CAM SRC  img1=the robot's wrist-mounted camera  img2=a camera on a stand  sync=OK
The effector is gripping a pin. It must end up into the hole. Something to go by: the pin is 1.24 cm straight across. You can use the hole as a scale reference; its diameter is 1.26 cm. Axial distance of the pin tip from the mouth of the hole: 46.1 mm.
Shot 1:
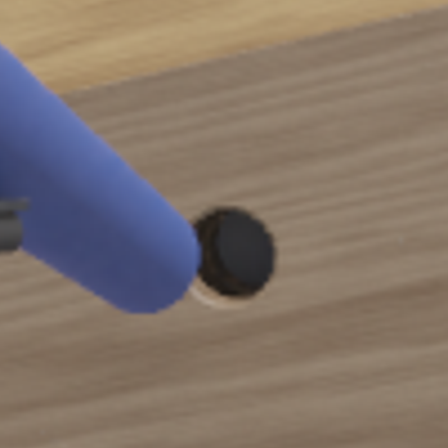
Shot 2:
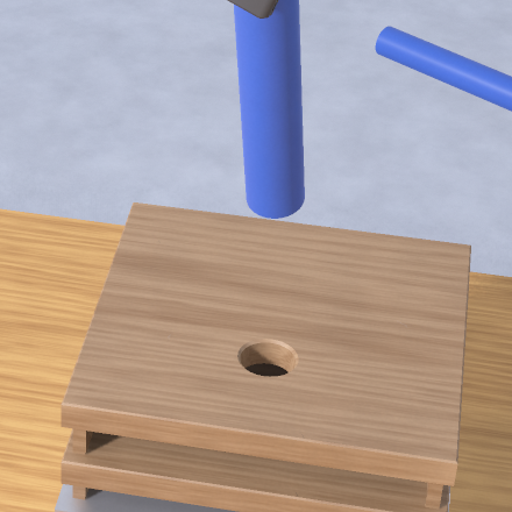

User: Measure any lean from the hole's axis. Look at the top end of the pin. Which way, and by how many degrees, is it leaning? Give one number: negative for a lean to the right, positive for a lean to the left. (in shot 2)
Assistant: +5°

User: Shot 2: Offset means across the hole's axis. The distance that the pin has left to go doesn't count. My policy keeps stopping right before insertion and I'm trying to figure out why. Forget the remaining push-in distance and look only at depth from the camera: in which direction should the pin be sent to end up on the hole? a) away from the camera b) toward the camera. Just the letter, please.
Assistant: a

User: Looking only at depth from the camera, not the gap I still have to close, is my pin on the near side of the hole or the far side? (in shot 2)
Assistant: It's on the near side.

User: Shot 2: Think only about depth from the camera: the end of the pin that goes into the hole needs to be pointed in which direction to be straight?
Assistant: Toward the camera

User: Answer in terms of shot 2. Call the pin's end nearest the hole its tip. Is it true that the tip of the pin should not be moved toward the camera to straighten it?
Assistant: No

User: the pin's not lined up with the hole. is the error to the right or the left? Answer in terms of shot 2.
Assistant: to the left
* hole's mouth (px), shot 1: (227, 257)
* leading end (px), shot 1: (143, 257)
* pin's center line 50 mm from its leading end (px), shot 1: (9, 154)
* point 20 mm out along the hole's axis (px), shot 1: (194, 271)
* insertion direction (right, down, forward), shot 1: [0.23, 0.00, 0.97]
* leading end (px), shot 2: (275, 197)
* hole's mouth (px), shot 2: (267, 357)
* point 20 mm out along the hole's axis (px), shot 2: (274, 286)
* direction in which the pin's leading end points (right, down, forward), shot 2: [0.12, 0.66, 0.74]
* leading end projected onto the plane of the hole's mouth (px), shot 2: (260, 367)
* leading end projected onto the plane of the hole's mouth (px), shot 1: (228, 226)

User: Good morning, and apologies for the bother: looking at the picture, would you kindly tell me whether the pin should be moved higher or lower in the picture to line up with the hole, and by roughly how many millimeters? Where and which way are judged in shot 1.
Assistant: Lower, by 4.1 mm

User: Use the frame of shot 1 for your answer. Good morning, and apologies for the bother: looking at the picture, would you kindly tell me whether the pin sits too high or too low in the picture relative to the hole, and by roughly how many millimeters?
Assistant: Too high, by 4.1 mm
